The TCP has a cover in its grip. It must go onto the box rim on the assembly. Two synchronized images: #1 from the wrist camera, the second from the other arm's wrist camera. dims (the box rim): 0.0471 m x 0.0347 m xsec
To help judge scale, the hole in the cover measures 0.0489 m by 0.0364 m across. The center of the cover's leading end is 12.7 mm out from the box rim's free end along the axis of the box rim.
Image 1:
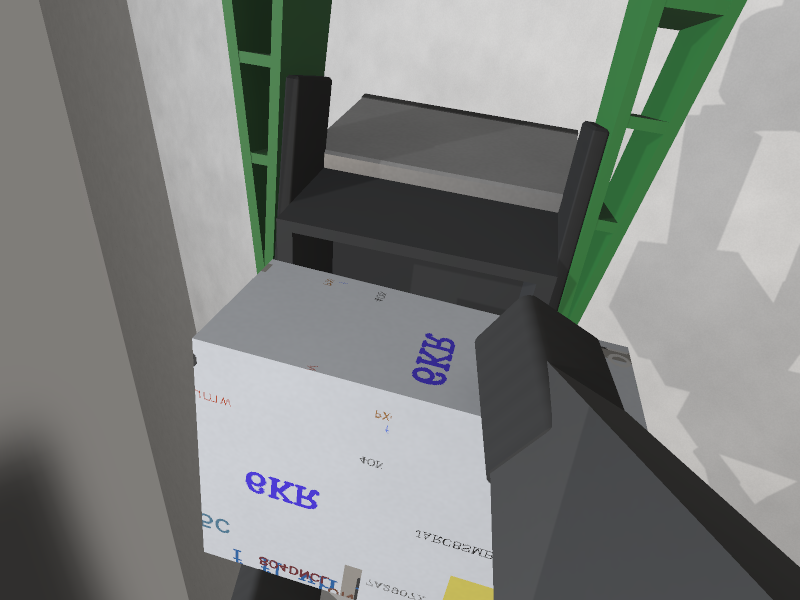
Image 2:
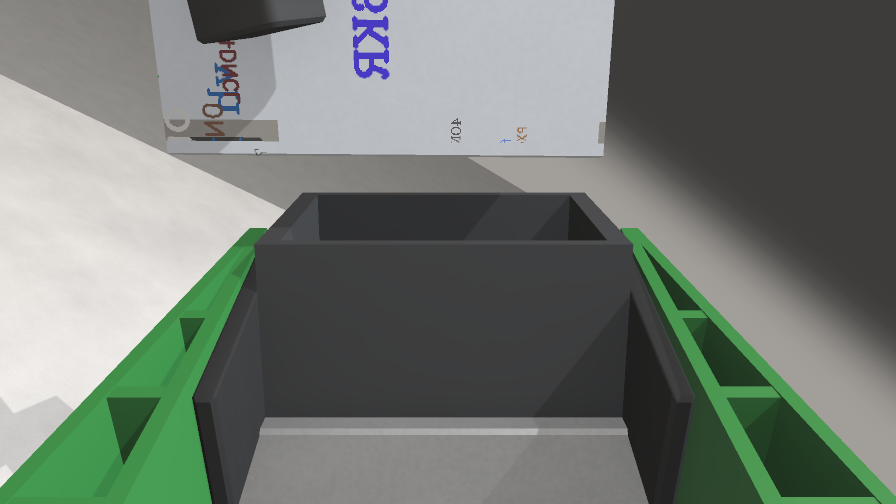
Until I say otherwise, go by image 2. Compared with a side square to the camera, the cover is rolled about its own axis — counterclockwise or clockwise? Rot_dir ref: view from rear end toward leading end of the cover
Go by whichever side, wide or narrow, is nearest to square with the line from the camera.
Clockwise
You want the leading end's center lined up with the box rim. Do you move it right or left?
Right
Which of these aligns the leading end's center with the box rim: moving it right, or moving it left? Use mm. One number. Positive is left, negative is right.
-7
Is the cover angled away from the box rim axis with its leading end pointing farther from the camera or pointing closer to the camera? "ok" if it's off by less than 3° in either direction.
Farther
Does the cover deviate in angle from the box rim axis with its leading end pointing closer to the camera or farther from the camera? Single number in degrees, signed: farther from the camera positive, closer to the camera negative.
6
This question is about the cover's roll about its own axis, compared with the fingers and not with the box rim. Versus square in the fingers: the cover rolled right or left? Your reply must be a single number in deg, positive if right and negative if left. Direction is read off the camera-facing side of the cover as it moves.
28
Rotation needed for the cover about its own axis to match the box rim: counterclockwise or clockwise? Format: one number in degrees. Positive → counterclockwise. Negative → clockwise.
2
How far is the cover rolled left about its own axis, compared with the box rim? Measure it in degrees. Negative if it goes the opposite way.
2
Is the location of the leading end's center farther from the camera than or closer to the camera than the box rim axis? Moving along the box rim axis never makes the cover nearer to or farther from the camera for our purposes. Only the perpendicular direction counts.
Farther
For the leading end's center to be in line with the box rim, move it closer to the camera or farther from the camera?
Closer
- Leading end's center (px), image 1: (420, 404)
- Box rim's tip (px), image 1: (401, 329)
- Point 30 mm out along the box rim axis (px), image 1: (351, 458)
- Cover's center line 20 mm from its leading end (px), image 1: (392, 498)
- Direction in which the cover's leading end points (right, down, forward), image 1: [0.22, -0.48, 0.85]
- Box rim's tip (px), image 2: (443, 214)
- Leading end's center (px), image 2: (397, 123)
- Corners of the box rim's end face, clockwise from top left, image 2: (302, 192), (584, 192), (633, 244), (254, 244)
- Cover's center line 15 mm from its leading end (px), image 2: (395, 17)
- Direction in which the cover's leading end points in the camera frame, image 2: [0.00, 0.94, 0.35]
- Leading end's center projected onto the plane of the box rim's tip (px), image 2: (399, 208)
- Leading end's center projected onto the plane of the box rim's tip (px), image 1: (434, 356)
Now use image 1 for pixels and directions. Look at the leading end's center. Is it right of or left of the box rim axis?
Right
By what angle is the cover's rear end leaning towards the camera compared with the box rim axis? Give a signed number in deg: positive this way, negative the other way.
5
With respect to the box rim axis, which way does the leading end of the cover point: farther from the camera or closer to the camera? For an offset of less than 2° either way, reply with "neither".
Farther
